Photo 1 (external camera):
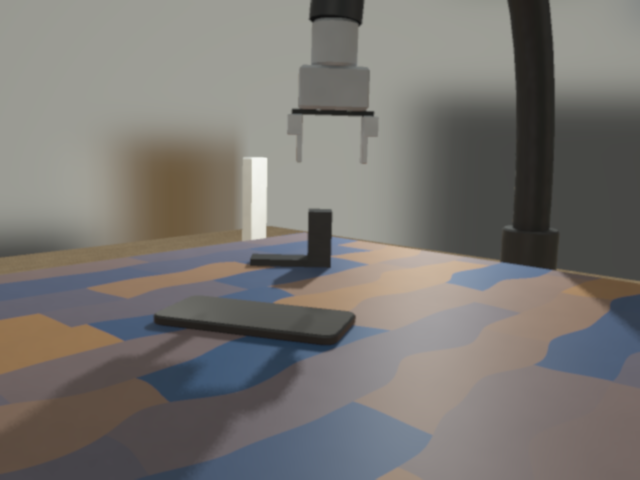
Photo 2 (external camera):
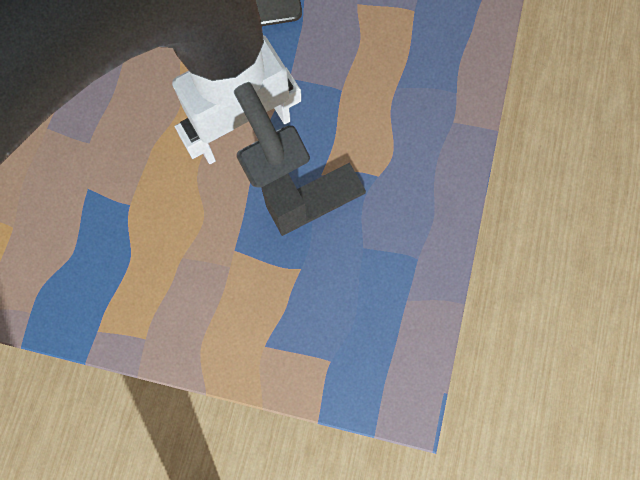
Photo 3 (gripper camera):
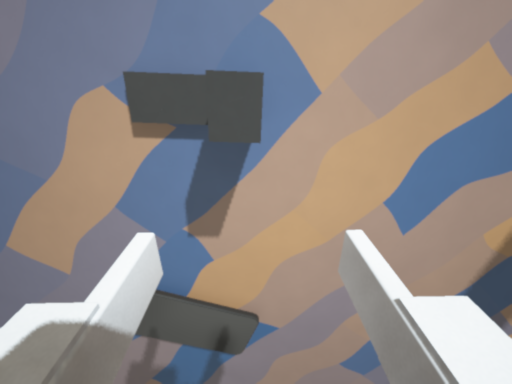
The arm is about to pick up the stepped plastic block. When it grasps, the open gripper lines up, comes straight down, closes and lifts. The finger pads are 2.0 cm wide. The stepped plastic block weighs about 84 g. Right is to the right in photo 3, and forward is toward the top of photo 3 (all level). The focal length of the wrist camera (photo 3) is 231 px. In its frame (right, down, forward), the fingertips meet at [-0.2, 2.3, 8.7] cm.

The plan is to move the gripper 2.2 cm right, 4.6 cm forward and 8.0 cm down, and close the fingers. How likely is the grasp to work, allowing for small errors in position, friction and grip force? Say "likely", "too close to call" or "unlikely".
unlikely

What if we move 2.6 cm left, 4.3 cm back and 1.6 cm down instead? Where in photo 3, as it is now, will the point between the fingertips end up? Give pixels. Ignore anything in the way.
[200, 298]

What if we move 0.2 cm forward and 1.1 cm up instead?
[250, 268]
